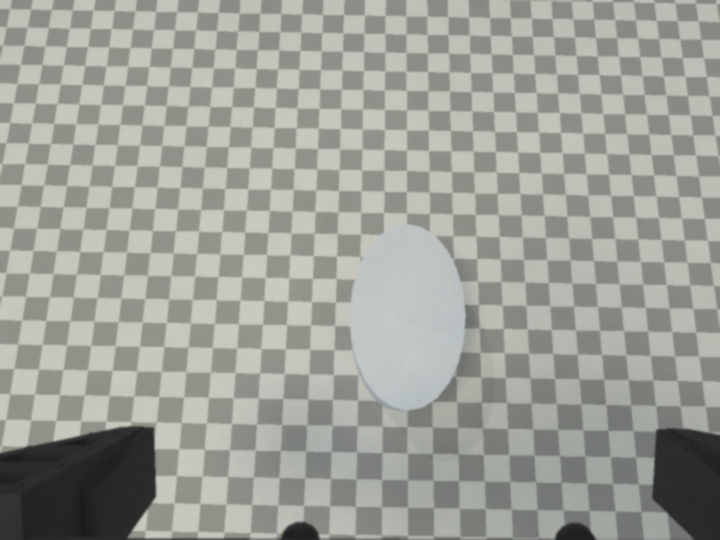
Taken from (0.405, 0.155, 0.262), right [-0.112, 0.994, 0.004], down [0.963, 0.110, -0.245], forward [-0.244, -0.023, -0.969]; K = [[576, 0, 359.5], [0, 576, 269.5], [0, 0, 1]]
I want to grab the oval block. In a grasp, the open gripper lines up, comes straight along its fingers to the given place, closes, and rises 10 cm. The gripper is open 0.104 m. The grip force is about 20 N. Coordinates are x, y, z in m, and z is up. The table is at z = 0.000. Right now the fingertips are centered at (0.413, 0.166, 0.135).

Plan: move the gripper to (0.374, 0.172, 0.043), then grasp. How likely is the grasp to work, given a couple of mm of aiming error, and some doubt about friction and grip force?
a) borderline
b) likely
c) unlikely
c

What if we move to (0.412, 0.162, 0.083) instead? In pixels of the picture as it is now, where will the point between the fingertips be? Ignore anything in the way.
(376, 444)

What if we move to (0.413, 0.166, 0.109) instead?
(396, 454)
